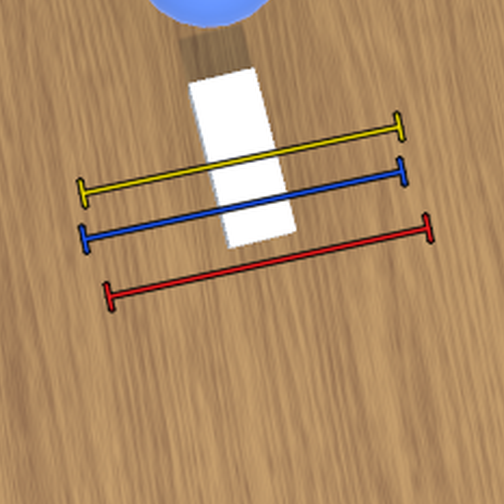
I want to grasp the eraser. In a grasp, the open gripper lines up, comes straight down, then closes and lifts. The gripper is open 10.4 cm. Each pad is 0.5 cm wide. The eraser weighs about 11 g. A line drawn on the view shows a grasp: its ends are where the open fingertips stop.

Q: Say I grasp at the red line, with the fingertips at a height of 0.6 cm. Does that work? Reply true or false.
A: false
